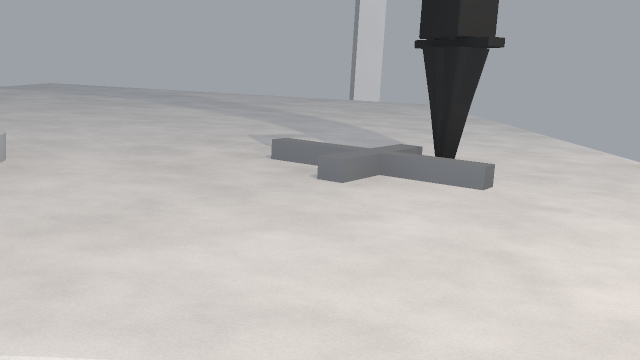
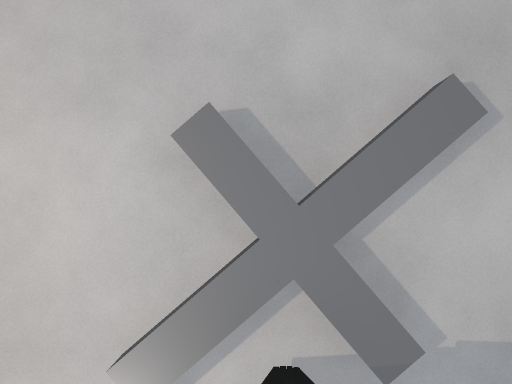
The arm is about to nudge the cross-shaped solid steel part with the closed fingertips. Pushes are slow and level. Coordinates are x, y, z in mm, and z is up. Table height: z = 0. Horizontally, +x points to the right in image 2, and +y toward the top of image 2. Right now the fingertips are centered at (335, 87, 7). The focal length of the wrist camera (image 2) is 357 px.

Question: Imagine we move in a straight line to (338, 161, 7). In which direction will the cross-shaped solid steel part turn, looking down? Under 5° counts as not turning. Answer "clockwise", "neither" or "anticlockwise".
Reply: neither

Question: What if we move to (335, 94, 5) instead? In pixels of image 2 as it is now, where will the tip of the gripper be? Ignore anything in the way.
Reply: (285, 357)
